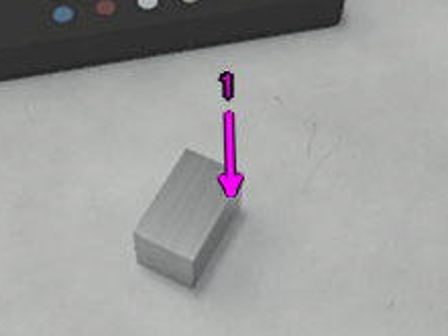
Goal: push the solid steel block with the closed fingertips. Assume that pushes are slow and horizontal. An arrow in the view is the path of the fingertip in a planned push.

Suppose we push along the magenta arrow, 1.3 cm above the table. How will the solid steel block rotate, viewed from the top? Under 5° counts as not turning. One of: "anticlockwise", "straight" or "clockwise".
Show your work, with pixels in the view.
The push goes from [228, 114] to [231, 193].
In the view, it goes mostly down.
The center of mass is at [189, 219].
The push's line passes right of the center of mass.
Pushing down, right of the center of mass, turns it clockwise.
Answer: clockwise
